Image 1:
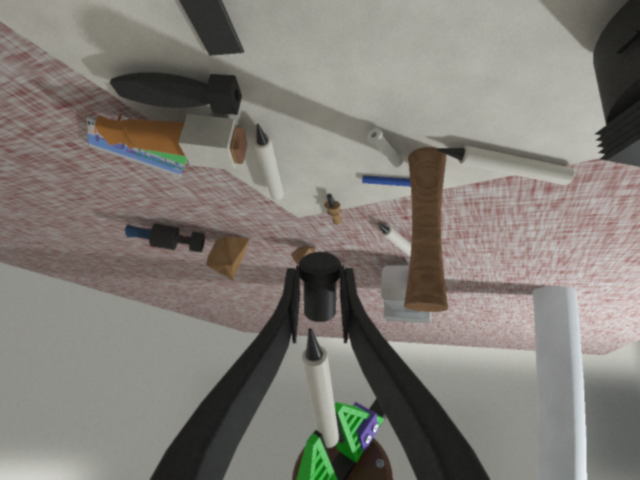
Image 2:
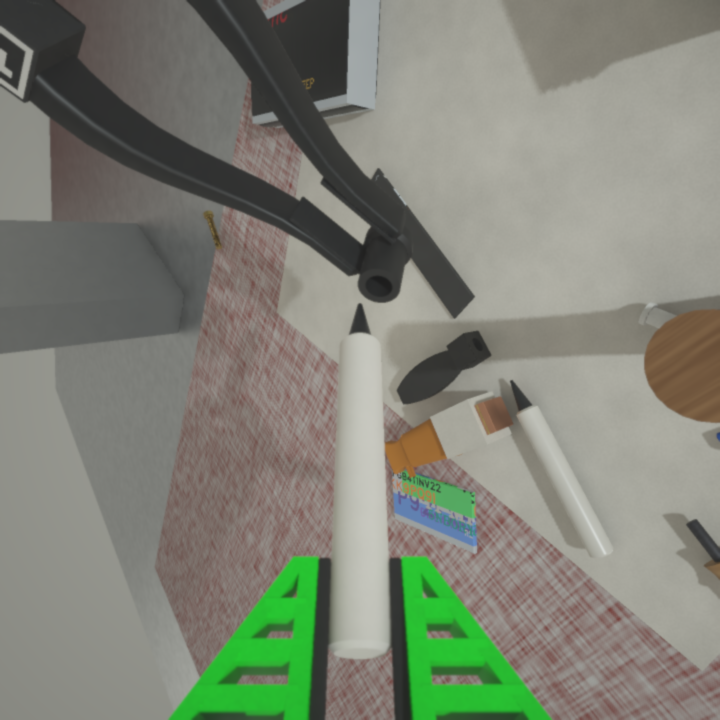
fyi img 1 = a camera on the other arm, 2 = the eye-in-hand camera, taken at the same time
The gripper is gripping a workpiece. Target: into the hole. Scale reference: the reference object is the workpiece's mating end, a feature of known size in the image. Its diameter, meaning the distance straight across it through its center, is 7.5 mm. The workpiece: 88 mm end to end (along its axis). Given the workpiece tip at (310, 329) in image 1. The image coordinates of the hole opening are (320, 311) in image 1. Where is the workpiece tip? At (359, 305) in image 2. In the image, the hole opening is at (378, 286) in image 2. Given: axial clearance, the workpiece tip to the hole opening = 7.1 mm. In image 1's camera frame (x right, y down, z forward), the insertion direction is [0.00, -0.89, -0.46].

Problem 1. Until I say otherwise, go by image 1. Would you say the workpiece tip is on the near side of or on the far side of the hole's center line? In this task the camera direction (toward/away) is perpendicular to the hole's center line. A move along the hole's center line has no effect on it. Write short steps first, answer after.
Image 1: leading end at (310, 329), hole at (320, 311)
Image 2: leading end at (359, 305), hole at (378, 286)
Let g be the gap along the axis, d the offset away from image 1's camera, and s the offset to the right in image 1
s ≈ -4.1 mm
In image 1 it looks 7.1 mm out along the axis: 0.79 g - 0.62 d - 0.01 s = 7.1
In image 2 it looks 6.4 mm out along the axis: 0.65 g + 0.39 d - 0.65 s = 6.4
Solving: g = 7.1 mm, d = -2.3 mm
Answer: near side
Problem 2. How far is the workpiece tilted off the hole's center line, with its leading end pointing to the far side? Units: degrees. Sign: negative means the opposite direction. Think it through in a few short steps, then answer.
Leading end at (310, 329)
50 mm back along its center line: (321, 398)
If it were straight, that would be at (311, 412)
The difference has a component of 12.7 px to the far side
At about 1.8 px/mm, that's 12.7 / 1.8 = 7.1 mm
Its back end leans asin(7.1 / 50) = 8° that way, so its leading end points to the near side
Answer: -8
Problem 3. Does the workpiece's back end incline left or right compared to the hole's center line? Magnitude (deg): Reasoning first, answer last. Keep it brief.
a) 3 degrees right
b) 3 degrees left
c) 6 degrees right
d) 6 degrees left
Leading end at (310, 329)
50 mm back along its center line: (321, 398)
If it were straight, that would be at (311, 412)
The difference has a component of 10.7 px right
At about 2.1 px/mm, that's 10.7 / 2.1 = 5.1 mm
Its back end leans asin(5.1 / 50) = 6° that way, so its leading end points left
Answer: c
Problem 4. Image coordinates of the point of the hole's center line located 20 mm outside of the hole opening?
(320, 349)
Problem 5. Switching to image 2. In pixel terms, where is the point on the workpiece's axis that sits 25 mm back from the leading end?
(359, 371)
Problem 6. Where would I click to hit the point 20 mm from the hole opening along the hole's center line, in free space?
(367, 334)
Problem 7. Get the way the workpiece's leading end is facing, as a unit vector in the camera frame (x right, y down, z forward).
[0.00, -0.75, 0.66]
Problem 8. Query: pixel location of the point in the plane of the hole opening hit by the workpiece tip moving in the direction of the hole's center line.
(364, 289)
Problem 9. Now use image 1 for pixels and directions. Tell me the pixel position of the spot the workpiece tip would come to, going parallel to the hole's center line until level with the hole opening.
(309, 315)
